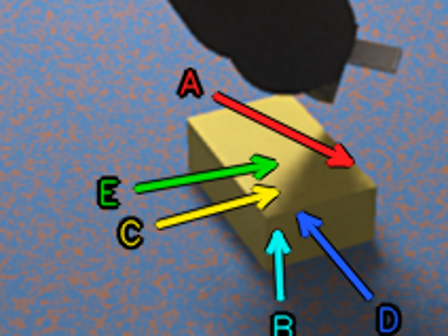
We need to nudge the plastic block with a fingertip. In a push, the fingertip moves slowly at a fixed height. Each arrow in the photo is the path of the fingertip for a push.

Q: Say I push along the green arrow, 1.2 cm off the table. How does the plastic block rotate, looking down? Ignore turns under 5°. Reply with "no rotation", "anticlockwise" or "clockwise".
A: clockwise
